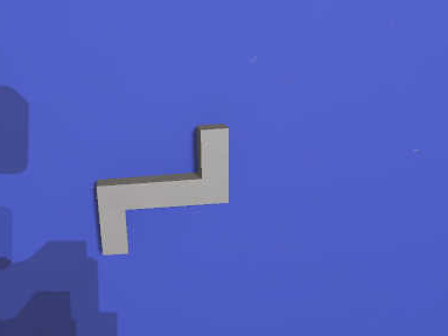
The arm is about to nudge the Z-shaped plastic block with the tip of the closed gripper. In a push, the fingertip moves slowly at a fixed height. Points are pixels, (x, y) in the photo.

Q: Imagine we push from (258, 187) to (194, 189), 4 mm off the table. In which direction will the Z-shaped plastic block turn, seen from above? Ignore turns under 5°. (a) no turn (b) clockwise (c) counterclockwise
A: a
